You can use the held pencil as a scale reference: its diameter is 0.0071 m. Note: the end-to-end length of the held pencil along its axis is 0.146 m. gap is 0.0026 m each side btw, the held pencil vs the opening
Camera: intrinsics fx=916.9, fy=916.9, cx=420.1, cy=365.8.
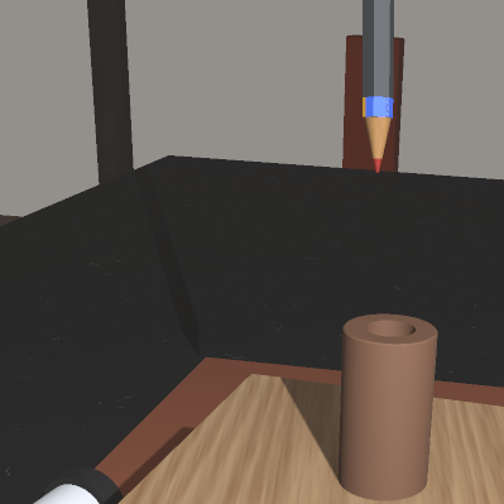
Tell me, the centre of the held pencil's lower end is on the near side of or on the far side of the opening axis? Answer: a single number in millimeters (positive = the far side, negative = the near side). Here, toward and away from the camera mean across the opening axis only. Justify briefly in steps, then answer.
Leading end at (377, 172), opening at (390, 328)
Gap along the axis ≈ 37.4 mm
Pushed straight in, it lands at (370, 328)
Its miss has a component of 1.2 px to the near side
Scale that way ≈ 1.34 px/mm
Offset = 1.2 / 1.34 = 0.9 mm
=> -0.9

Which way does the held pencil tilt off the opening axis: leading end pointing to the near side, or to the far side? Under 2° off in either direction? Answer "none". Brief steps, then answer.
If it were straight, the held pencil would be seen about 81° from end-on
It's seen about 92° from end-on
Its rear end leans 92 - 81 = 11° to the far side, so its leading end points to the near side
=> Near side

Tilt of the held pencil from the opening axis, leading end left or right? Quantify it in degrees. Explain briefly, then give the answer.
Leading end at (377, 172)
30 mm back along its center line: (378, 33)
If it were straight, that would be at (383, 31)
The difference has a component of 5.4 px left
At about 4.61 px/mm, that's 5.4 / 4.61 = 1.2 mm
Its rear end leans asin(1.2 / 30) = 2° that way, so its leading end points right
=> 2° right
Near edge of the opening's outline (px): (390, 336)
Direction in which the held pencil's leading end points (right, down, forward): [-0.02, 0.98, 0.18]
